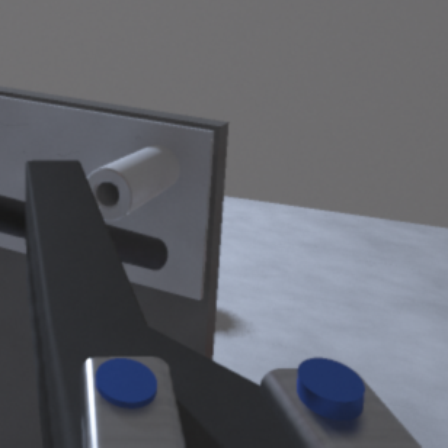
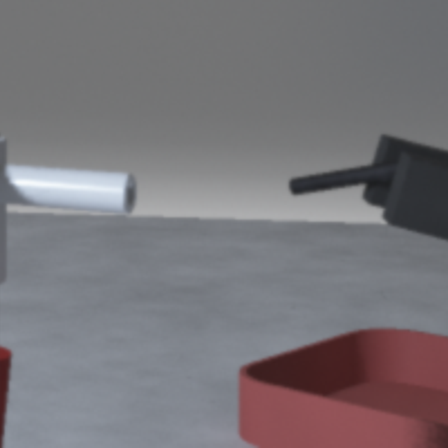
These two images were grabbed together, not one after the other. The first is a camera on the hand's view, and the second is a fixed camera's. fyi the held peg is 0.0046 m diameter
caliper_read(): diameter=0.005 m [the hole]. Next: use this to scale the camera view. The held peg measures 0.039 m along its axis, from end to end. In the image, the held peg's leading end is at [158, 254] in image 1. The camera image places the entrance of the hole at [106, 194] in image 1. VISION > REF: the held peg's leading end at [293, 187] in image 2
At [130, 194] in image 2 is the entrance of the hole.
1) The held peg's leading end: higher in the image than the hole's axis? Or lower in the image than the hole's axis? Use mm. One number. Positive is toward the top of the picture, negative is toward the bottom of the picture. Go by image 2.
5.1

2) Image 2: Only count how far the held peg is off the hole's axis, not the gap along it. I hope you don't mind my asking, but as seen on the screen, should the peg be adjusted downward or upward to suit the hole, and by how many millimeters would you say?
Downward, 5.1 mm

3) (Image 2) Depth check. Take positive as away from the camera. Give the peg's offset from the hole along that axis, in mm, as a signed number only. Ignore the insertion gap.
+20.0

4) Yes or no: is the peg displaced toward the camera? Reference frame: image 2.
No

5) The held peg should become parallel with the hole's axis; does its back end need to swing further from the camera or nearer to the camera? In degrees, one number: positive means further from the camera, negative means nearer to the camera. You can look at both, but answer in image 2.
31

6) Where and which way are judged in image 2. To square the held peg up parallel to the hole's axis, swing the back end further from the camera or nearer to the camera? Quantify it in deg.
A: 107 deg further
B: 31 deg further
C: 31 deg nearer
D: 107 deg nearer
B

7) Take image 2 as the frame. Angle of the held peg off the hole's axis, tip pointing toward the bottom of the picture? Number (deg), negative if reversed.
10

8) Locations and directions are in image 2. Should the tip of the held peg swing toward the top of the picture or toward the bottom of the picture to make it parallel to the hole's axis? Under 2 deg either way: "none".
Up
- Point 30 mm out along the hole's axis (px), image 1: [50, 224]
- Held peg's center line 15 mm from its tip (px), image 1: [87, 236]
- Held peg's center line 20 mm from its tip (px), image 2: [350, 177]
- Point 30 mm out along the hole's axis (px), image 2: [243, 203]
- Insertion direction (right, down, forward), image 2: [-0.91, -0.01, 0.41]
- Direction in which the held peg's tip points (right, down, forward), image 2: [-0.57, 0.24, 0.78]
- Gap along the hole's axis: 38.0 mm
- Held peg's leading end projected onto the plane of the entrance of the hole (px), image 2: [155, 176]
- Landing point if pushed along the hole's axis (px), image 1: [210, 207]
